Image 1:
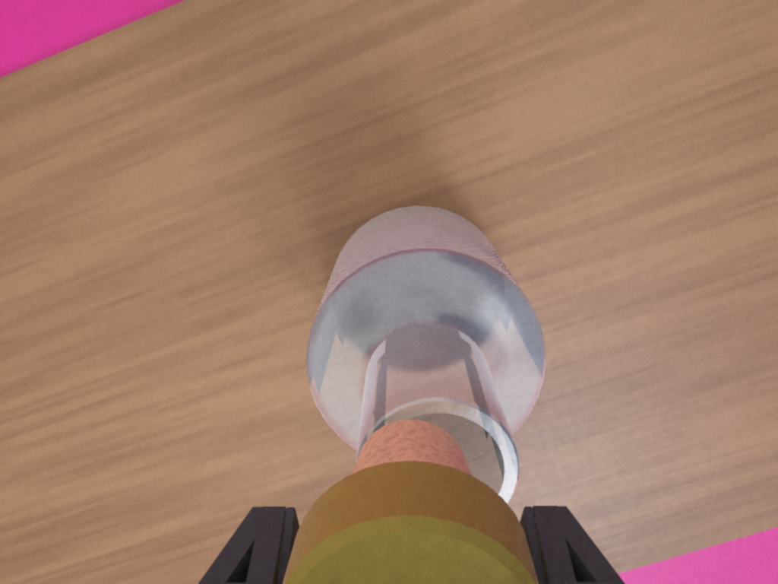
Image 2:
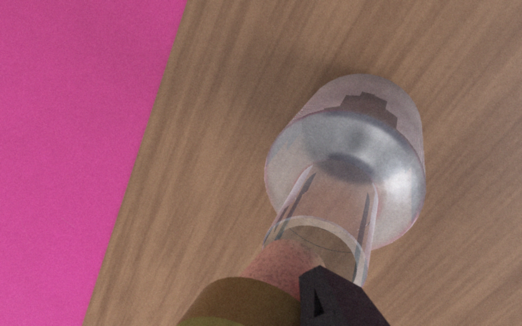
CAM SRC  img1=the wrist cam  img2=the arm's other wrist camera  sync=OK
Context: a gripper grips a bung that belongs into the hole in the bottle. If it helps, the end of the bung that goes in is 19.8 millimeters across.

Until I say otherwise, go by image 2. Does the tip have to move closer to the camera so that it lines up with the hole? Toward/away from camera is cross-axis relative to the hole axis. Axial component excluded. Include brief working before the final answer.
Image 2: tip at [292, 268], hole at [312, 262]
Image 1: tip at [411, 468], hole at [437, 473]
Let g be the gap along the axis, d the offset away from image 2's camera, and s the offset to the right in image 2
s ≈ -3.7 mm
In image 2 it looks 2.8 mm out along the axis: 0.65 g + 0.76 d + 0.02 s = 2.8
In image 1 it looks -3.8 mm across the axis (right is positive): -0.9 d + 0.44 s = -3.8
Solving: g = 1.6 mm, d = 2.4 mm
Answer: yes
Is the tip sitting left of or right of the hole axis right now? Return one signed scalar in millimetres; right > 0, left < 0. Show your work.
Tip at [292, 268], hole at [312, 262]
Gap along the axis ≈ 1.6 mm
Pushed straight in, it lands at [294, 264]
Its miss has a component of 15.9 px left
Scale that way ≈ 4.31 px/mm
Offset = 15.9 / 4.31 = 3.7 mm
Answer: -3.7
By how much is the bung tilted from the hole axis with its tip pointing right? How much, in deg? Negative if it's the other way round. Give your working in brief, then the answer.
Tip at [292, 268]
10 mm back along its center line: [278, 297]
If it were straight, that would be at [280, 297]
The difference has a component of 2.0 px left
At about 4.76 px/mm, that's 2.0 / 4.76 = 0.4 mm
Its back end leans asin(0.4 / 10) = 2° that way, so its tip points right
Answer: +2
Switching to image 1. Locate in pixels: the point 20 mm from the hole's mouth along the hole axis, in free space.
[447, 567]
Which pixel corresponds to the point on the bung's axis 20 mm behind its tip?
[410, 560]
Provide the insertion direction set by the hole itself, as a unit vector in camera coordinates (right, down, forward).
[0.00, -0.29, 0.96]
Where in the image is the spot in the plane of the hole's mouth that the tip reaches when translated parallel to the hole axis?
[411, 462]
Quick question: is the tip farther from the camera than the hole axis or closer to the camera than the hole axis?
closer
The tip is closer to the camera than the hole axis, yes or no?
yes
